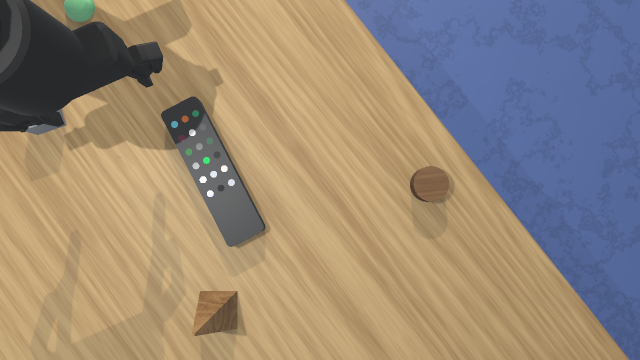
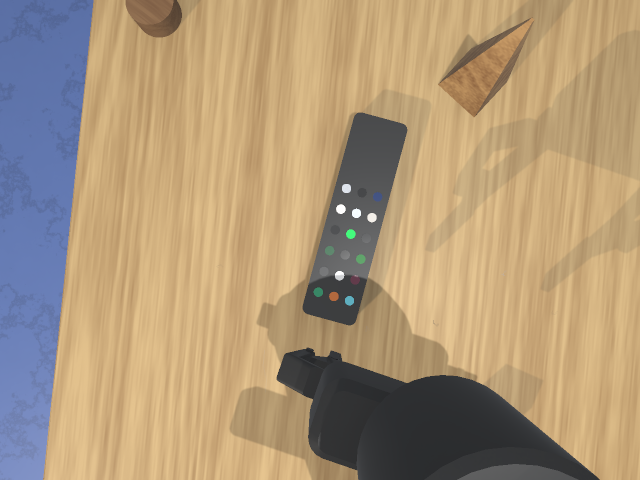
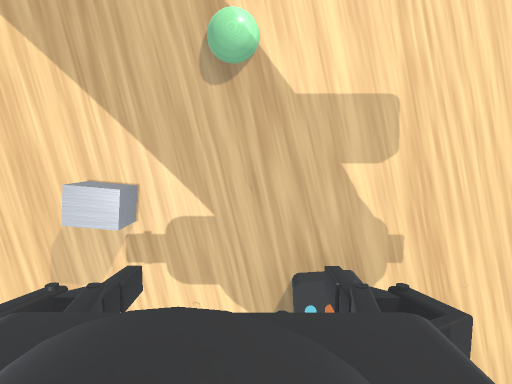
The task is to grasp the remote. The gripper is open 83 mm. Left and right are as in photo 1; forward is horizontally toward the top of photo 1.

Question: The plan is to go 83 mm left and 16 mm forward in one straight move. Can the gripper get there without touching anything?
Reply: Yes.
